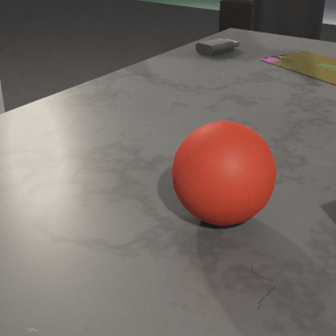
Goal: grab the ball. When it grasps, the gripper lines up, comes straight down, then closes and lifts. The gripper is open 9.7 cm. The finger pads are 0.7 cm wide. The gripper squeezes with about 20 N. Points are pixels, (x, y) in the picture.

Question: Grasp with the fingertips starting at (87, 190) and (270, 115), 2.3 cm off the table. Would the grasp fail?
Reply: Yes
